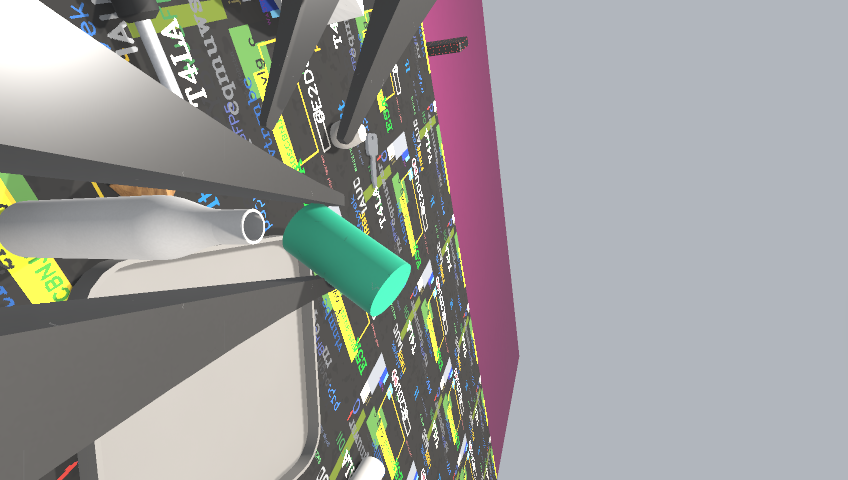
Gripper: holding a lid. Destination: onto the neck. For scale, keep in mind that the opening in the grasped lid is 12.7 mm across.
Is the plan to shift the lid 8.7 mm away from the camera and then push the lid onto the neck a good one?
Not yet. Tilt the lid's rear end 32° up in the image, pivoting on its leading end. Then make that move, and guide it straight on.
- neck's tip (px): (253, 226)
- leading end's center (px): (304, 226)
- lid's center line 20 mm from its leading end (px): (360, 267)
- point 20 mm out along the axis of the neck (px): (309, 225)
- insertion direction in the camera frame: [-0.94, 0.00, 0.34]
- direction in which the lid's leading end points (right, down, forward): [-0.79, -0.53, 0.30]
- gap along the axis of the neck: 24.1 mm
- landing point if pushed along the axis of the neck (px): (233, 227)
